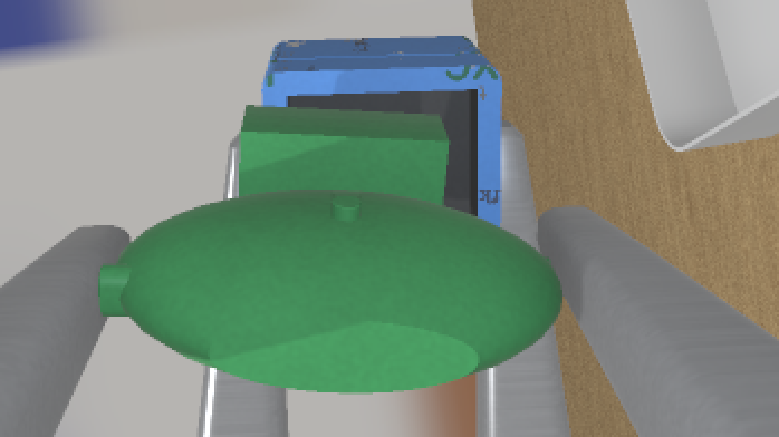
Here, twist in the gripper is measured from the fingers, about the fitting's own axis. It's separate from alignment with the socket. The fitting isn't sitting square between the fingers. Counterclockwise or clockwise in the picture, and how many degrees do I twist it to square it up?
Counterclockwise, 5°
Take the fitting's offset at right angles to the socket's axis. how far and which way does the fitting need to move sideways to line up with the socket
6 mm right
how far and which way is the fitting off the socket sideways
6 mm left
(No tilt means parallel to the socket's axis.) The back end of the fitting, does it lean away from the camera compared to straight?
Yes
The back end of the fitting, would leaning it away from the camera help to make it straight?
No
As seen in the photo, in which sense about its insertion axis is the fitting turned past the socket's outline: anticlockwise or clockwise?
clockwise
